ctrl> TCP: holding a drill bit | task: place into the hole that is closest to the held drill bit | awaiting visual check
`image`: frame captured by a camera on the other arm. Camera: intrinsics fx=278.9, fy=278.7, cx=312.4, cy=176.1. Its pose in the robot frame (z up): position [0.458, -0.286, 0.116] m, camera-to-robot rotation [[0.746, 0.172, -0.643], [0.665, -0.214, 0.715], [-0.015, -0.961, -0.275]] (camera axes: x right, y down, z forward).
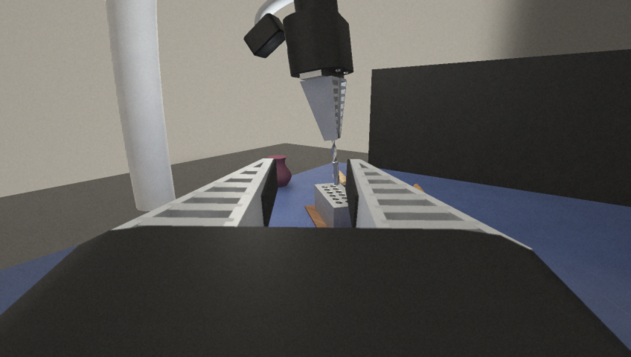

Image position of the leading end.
[337, 184]
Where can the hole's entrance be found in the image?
[335, 198]
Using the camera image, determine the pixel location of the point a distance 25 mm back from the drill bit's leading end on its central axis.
[335, 164]
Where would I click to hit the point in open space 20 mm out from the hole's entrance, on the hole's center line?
[336, 183]
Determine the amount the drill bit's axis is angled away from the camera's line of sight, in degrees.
70
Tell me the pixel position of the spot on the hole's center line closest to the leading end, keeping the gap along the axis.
[336, 184]
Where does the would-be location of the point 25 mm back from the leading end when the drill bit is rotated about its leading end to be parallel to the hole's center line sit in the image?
[337, 164]
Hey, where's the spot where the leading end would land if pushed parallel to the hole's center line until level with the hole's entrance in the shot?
[336, 199]
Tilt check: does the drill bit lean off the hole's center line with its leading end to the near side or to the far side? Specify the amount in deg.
3 degrees to the far side
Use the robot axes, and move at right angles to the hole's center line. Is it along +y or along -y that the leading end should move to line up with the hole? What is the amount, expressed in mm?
1.2 mm +y
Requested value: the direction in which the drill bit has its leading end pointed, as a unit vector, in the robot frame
[0.04, 0.09, -0.99]
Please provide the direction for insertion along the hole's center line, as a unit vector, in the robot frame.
[0.00, 0.00, -1.00]
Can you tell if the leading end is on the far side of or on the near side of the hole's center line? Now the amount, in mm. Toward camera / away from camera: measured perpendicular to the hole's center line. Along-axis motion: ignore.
Unclear from this view: probably between 15.0 mm to the near side and 0.0 mm. I'd look again from closer, or from another side.
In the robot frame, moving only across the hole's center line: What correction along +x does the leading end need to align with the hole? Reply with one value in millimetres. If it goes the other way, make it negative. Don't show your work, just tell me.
-2.4
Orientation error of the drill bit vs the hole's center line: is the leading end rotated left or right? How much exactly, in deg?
5 degrees right
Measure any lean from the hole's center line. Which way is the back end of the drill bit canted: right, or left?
It's canted left.
